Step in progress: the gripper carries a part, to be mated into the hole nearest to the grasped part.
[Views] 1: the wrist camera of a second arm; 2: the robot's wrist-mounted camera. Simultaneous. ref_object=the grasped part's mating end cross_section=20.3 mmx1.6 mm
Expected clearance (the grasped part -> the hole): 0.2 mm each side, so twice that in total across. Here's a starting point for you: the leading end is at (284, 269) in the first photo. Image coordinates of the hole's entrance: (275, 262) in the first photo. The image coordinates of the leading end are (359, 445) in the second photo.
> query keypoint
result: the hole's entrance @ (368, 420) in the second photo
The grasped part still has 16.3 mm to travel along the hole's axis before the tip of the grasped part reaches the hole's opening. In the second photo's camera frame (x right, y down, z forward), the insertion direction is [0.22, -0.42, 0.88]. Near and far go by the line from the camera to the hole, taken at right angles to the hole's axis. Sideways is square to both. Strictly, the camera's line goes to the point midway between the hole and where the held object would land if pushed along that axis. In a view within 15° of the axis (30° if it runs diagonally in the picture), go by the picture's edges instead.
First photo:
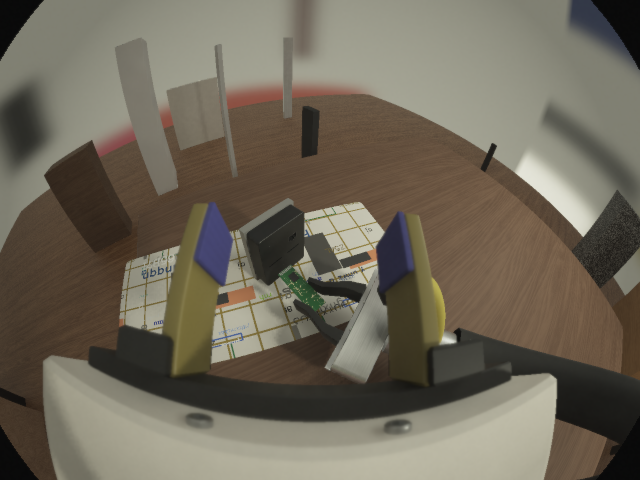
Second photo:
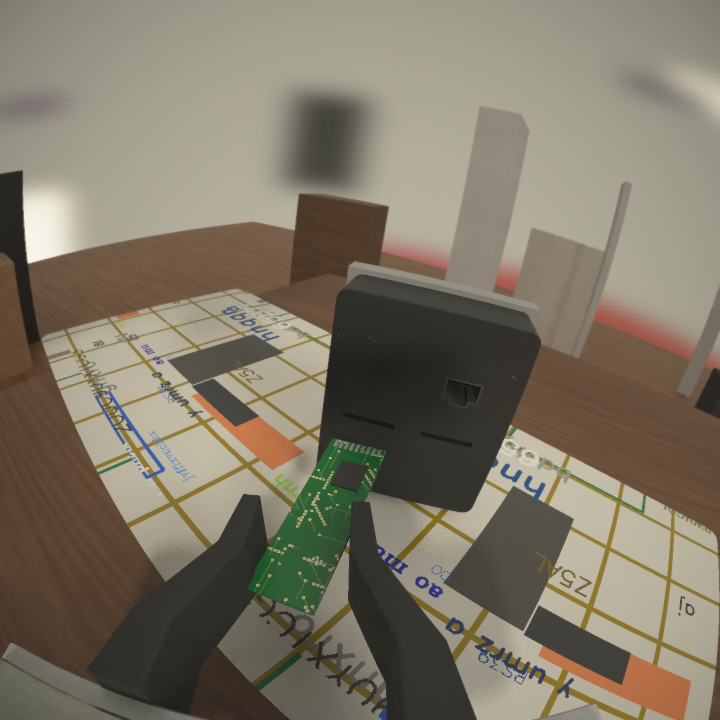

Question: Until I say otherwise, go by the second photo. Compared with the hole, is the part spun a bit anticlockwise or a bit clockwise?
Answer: anticlockwise

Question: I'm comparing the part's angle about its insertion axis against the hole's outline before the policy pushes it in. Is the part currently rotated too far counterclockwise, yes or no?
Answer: Yes.

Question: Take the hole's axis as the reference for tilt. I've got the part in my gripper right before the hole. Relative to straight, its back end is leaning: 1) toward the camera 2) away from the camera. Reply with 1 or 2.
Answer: 2

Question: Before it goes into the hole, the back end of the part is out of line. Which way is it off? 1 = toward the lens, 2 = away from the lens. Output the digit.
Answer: 2

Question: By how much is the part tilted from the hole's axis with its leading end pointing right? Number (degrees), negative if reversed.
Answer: 4.4
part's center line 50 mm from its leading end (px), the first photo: (311, 299)
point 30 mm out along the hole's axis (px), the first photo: (292, 276)
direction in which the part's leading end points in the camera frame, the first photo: [-0.67, -0.65, 0.35]
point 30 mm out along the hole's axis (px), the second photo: (349, 470)
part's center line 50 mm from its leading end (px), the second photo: (299, 562)
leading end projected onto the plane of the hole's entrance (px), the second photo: (368, 420)
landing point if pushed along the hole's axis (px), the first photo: (275, 262)
